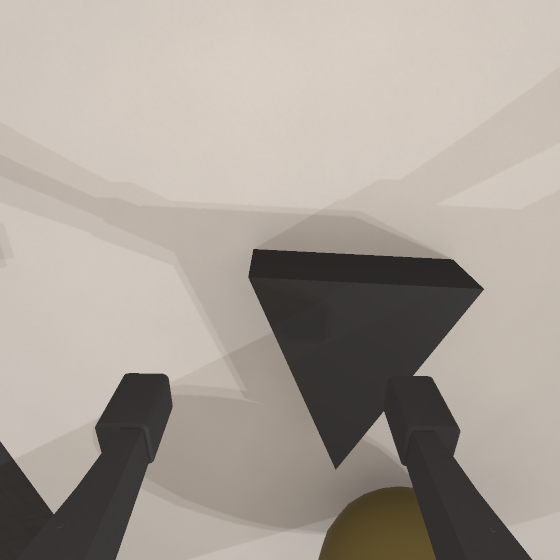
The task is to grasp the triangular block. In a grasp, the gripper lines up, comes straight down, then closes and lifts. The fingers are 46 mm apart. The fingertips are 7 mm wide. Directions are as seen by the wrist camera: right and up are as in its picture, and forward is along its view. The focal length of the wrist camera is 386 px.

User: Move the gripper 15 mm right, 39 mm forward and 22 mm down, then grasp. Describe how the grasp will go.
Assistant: It's held firmly, and lifts cleanly.

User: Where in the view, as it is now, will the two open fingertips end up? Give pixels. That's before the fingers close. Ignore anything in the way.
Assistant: (253, 424) and (398, 425)

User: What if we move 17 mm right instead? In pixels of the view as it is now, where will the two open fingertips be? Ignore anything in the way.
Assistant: (248, 391) and (461, 393)
